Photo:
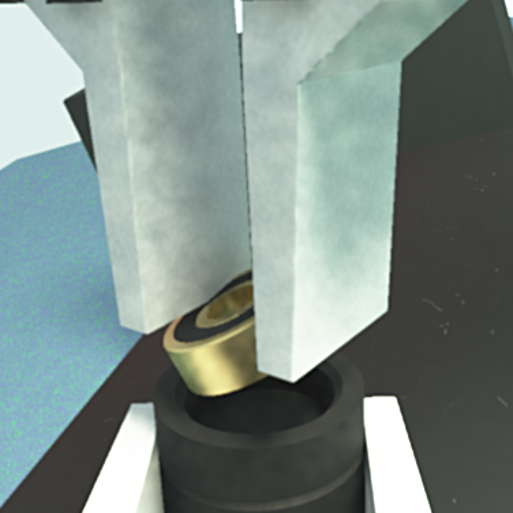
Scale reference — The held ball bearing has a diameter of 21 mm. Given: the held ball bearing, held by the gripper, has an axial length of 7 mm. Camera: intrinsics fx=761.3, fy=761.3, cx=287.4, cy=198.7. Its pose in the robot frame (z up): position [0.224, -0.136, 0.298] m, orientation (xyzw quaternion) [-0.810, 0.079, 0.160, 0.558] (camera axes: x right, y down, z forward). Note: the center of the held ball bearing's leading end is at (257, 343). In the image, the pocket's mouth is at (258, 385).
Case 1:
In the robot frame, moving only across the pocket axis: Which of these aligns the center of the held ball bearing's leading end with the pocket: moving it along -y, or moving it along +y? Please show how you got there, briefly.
Move right ≈ -0.1 mm, along [0.94, 0.12, -0.32]
Move farther from the camera ≈ 4.0 mm, along [-0.14, 0.99, -0.04]
y: -0.1 × 0.12 + 4.0 × 0.99 = 3.9 mm
Final answer: +y
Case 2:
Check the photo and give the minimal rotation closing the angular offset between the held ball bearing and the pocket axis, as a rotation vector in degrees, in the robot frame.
[-1, 25, -2]
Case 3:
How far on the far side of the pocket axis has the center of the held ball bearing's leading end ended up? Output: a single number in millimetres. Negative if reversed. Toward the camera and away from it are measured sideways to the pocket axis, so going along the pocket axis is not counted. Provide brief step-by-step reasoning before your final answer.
Leading end at (257, 343), pocket at (258, 385)
Gap along the axis ≈ 8.6 mm
Pushed straight in, it lands at (260, 400)
Its miss has a component of 15.1 px closer to the camera
Scale that way ≈ 3.78 px/mm
Offset = 15.1 / 3.78 = 4.0 mm
Final answer: -4.0
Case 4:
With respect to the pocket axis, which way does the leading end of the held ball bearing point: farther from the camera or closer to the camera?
closer
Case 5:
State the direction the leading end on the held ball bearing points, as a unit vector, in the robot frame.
[0.12, -0.08, -0.99]
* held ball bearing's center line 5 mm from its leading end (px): (239, 312)
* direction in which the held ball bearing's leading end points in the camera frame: [0.46, 0.86, 0.23]
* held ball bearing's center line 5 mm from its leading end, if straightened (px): (255, 309)
